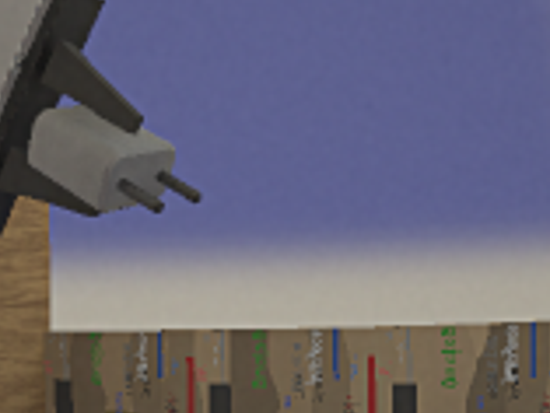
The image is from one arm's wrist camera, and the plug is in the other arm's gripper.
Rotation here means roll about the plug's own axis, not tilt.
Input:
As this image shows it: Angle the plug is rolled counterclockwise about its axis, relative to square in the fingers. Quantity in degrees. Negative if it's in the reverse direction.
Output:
16
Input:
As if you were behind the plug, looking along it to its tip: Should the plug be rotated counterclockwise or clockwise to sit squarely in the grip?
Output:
Counterclockwise
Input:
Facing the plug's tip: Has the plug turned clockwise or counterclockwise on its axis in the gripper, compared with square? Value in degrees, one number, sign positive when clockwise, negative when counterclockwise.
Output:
-16
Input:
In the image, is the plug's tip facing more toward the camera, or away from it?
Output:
Toward
